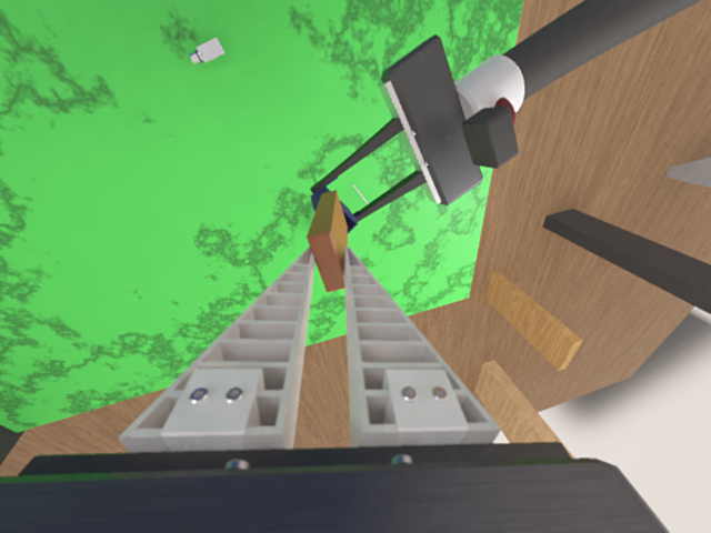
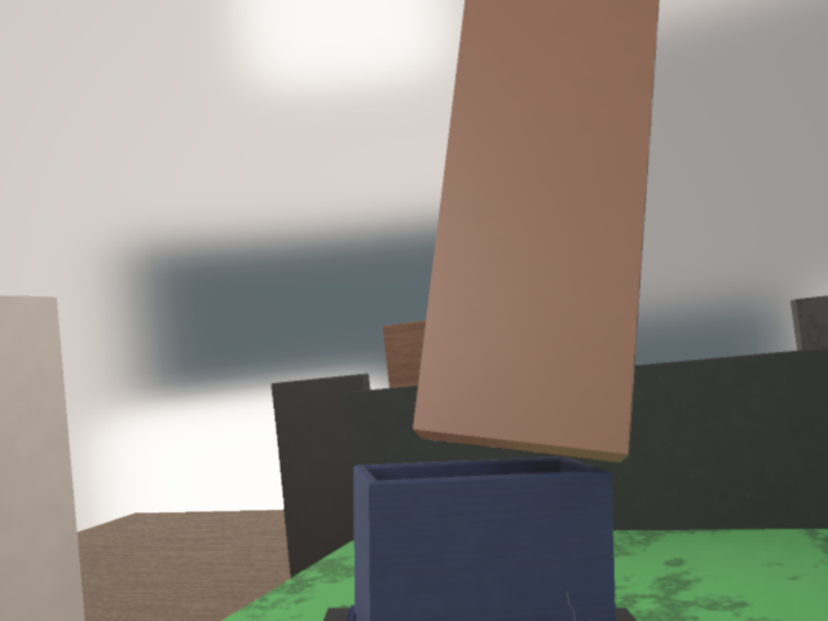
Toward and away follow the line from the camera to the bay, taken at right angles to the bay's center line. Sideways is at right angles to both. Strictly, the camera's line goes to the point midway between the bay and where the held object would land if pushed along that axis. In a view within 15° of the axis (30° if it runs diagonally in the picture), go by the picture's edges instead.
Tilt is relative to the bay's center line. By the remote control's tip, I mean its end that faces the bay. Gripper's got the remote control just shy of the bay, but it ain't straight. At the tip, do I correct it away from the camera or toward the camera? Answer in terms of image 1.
Toward
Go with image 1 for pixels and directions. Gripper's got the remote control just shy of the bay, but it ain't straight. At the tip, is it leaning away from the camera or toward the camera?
Away
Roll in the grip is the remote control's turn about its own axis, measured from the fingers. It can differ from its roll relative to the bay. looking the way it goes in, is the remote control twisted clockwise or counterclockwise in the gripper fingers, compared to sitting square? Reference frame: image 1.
counterclockwise
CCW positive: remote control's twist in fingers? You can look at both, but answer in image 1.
+19°
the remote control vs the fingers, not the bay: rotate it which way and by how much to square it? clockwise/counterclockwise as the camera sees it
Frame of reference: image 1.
clockwise, 19°
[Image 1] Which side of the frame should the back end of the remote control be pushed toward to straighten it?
Right
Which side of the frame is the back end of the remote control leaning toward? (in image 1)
Left
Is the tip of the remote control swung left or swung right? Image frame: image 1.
It's swung right.
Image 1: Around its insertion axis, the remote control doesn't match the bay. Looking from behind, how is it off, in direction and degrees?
Clockwise by 29°
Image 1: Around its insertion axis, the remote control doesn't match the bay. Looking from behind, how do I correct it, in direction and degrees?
Counter-clockwise by 29°
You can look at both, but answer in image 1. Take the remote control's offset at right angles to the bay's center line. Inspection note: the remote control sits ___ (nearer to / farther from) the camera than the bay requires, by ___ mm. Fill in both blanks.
Nearer to, 7.9 mm
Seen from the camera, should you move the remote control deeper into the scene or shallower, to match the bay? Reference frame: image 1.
Deeper
